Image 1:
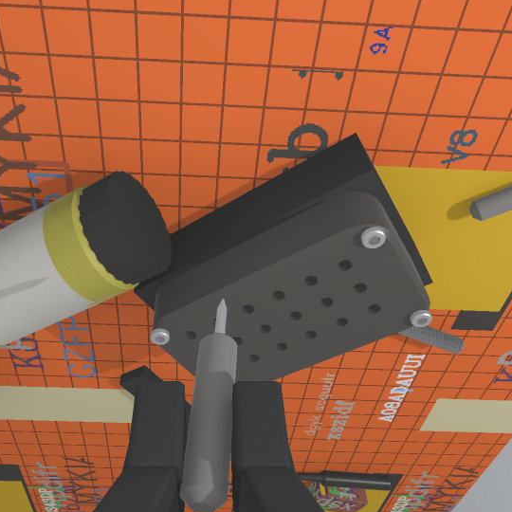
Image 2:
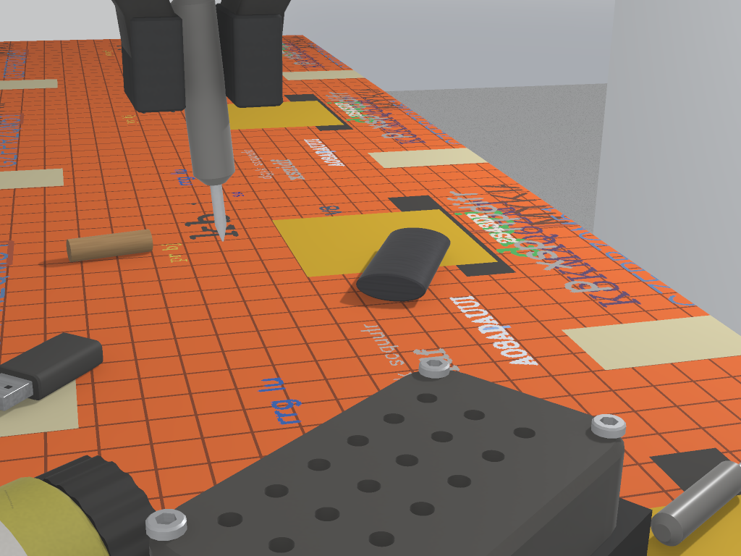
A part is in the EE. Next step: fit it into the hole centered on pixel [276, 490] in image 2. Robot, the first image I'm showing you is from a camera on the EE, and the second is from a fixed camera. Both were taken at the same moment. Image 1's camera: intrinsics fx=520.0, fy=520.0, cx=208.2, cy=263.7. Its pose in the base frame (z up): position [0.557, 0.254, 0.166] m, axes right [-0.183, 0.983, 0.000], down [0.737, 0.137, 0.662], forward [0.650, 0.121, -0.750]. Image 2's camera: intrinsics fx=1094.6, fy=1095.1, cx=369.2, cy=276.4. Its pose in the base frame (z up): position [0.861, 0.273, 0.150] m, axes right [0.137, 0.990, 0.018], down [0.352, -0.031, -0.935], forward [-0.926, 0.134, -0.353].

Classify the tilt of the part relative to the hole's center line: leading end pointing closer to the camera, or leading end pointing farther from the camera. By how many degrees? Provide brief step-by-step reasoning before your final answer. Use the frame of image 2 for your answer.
If it were straight, the part would be seen about 71° from end-on
It's seen about 70° from end-on
Its tail end leans 71 - 70 = 1° closer to the camera, so its leading end points farther from the camera
Answer: 1 degree farther
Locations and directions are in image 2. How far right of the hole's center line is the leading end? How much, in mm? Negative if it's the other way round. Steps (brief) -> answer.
Leading end at (222, 241), hole at (276, 490)
Gap along the axis ≈ 32.7 mm
Pushed straight in, it lands at (227, 384)
Its miss has a component of 46.3 px left
Scale that way ≈ 5.08 px/mm
Offset = 46.3 / 5.08 = 9.1 mm
Answer: -9.1
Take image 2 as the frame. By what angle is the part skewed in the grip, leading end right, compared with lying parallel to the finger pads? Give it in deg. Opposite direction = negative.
+5
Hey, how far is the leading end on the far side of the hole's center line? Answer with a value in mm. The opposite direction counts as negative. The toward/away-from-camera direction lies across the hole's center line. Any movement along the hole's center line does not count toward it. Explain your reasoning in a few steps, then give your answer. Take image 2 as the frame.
Image 2: leading end at (222, 241), hole at (276, 490)
Image 1: leading end at (223, 298), hole at (218, 322)
Let g be the gap along the axis, d the offset away from image 2's camera, and s the offset to the right in image 2
s ≈ -9.1 mm
In image 2 it looks 50.7 mm out along the axis: 0.85 g + 0.53 d + 0.01 s = 50.7
In image 1 it looks -5.7 mm out along the axis: 0.74 g - 0.65 d + 0.15 s = -5.7
Solving: g = 32.5 mm, d = 43.7 mm
Answer: +43.7
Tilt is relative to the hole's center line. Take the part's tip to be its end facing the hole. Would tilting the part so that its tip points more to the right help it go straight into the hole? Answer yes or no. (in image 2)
no
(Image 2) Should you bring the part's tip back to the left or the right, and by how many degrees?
The left, 5°
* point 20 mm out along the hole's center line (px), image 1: (219, 369)
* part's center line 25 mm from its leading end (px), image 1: (214, 384)
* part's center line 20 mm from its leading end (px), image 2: (211, 147)
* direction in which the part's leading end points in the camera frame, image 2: [0.07, 0.92, 0.38]
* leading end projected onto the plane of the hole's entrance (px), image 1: (220, 218)
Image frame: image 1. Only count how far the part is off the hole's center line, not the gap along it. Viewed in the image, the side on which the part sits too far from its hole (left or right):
Right
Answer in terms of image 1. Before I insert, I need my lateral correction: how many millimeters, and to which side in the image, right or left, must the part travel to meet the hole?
1.5 mm, left
